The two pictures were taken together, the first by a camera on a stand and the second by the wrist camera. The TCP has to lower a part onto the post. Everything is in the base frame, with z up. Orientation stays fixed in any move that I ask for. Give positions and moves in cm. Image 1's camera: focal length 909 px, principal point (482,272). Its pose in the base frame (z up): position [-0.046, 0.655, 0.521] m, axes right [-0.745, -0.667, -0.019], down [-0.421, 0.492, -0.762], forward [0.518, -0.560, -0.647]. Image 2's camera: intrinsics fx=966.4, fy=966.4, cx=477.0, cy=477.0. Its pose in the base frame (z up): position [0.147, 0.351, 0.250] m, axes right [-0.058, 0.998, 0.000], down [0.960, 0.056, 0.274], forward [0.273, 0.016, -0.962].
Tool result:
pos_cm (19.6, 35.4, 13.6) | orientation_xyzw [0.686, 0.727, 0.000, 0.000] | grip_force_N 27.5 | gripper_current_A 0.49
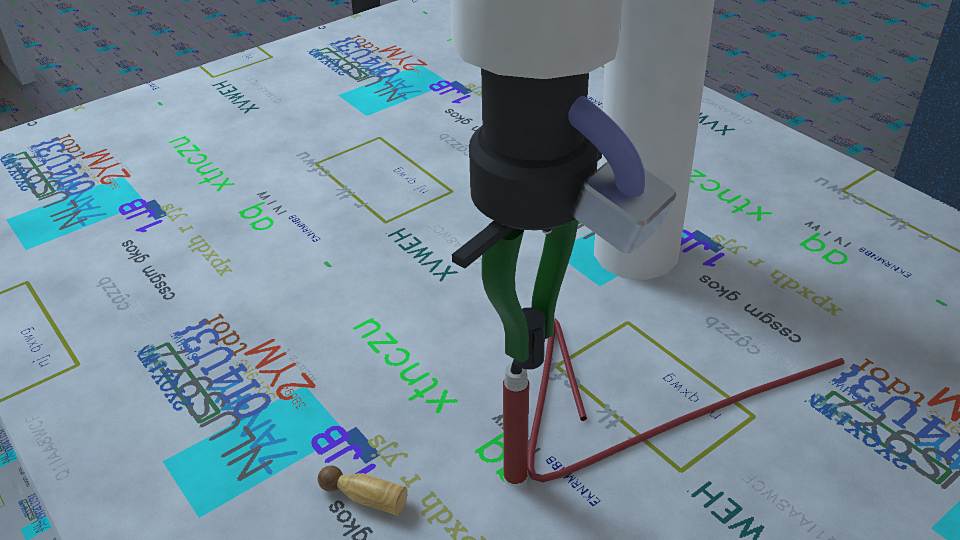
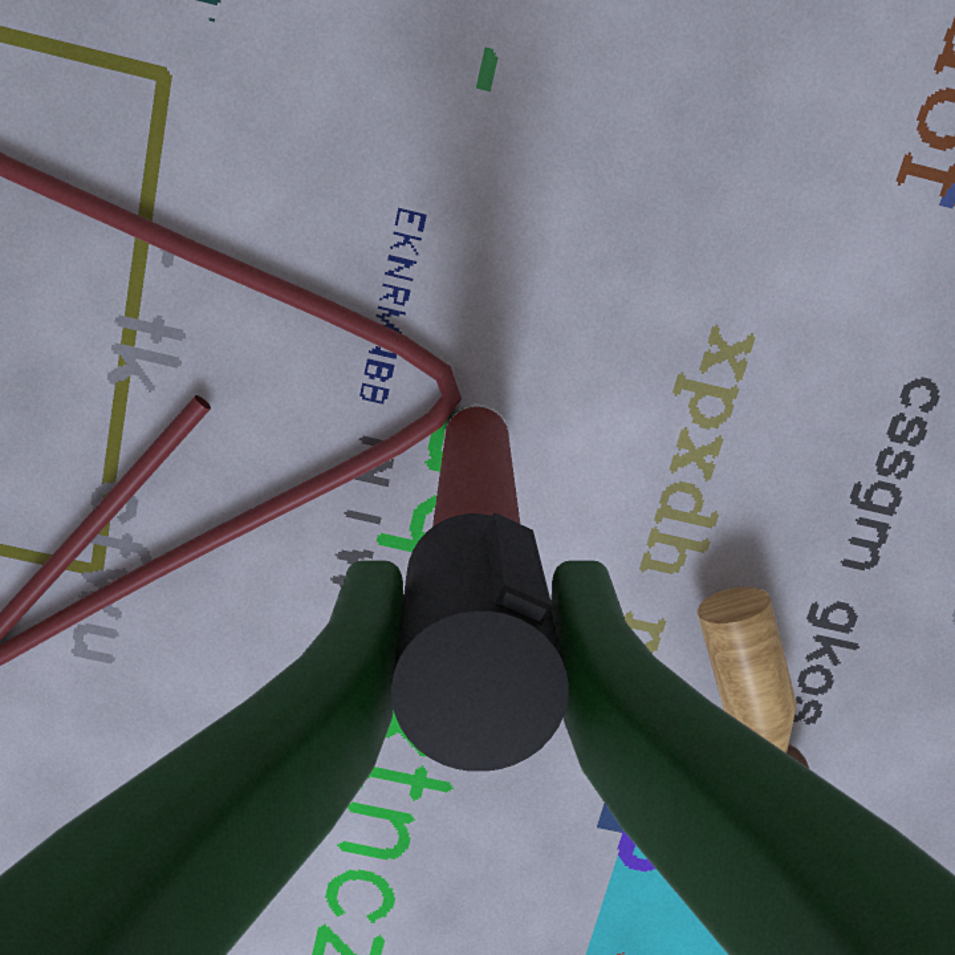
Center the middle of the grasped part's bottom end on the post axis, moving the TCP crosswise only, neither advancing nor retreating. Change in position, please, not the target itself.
(0.9, 0.1, 0.0)
